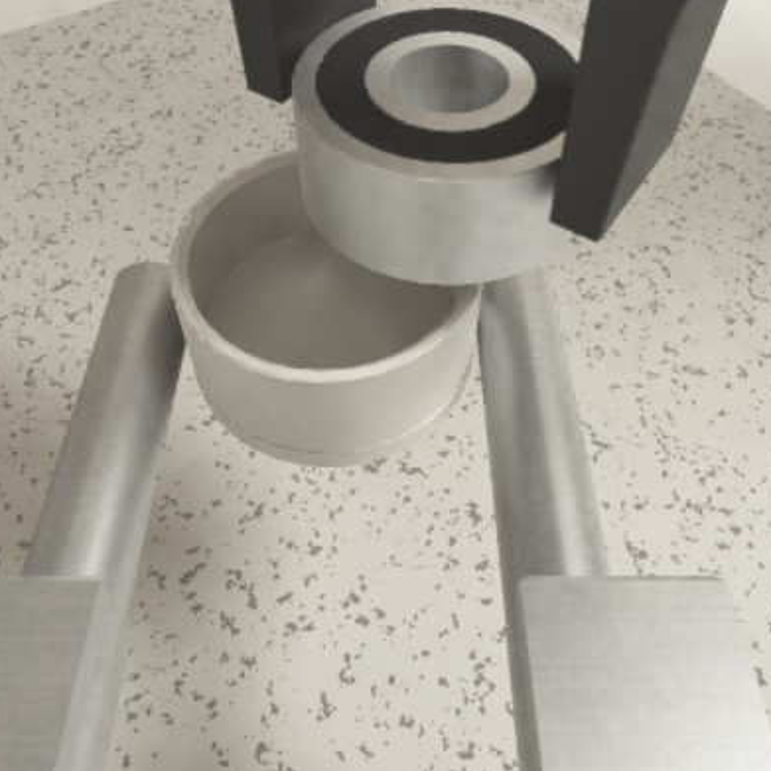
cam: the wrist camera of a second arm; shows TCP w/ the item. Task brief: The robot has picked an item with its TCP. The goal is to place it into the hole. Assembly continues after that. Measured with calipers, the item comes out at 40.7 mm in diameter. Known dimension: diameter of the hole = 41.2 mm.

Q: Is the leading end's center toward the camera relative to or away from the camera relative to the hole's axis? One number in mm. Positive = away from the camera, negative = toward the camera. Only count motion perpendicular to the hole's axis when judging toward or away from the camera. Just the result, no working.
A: 5
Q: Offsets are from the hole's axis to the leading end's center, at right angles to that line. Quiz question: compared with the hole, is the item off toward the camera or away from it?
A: Away from it
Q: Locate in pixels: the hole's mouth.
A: (327,248)
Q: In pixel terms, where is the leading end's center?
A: (443,179)
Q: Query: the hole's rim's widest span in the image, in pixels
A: 281 px
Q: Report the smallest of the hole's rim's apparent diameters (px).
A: 208 px
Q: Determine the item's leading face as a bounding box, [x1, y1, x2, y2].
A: [301, 96, 587, 283]
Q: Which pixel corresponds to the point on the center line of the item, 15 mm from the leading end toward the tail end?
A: (448,92)
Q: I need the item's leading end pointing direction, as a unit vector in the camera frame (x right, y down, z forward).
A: [0.00, 0.70, 0.71]
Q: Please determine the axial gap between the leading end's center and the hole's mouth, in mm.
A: 9 mm
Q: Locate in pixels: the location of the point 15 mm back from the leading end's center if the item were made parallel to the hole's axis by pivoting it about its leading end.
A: (449,95)
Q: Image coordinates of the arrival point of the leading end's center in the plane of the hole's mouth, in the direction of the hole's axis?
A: (440,222)
